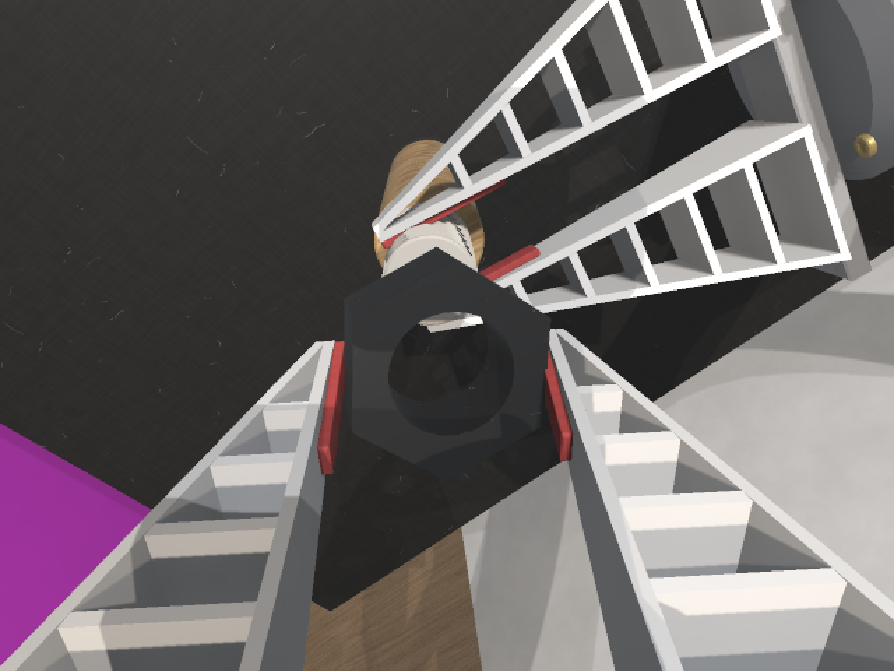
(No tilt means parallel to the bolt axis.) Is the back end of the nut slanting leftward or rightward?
It slants rightward.
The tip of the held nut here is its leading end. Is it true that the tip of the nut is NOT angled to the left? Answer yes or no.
no
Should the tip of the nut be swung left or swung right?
It should be swung right.
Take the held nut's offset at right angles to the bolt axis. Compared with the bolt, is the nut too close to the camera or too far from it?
Too far
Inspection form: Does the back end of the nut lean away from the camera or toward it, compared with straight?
The back end leans 7.1° toward the camera.
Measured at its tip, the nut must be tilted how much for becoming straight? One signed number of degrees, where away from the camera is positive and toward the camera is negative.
-7.1°
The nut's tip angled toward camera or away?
away
